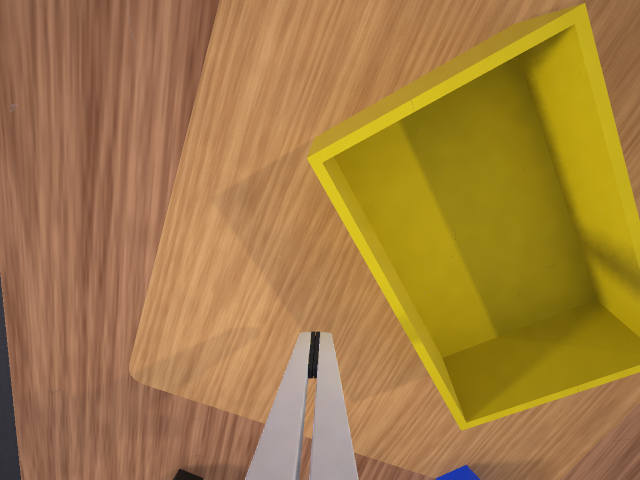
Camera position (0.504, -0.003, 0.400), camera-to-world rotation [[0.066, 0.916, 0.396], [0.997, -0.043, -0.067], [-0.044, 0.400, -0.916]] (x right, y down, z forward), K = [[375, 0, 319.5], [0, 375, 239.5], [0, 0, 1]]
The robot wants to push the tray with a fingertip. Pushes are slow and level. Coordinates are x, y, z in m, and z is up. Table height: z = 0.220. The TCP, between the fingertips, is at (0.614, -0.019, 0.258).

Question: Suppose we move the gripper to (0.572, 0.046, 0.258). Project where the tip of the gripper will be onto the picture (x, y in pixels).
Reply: (467, 247)

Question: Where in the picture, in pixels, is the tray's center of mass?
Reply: (480, 237)

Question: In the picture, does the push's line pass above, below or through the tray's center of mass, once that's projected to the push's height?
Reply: Above it

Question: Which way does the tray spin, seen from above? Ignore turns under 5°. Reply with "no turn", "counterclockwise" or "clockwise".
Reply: clockwise
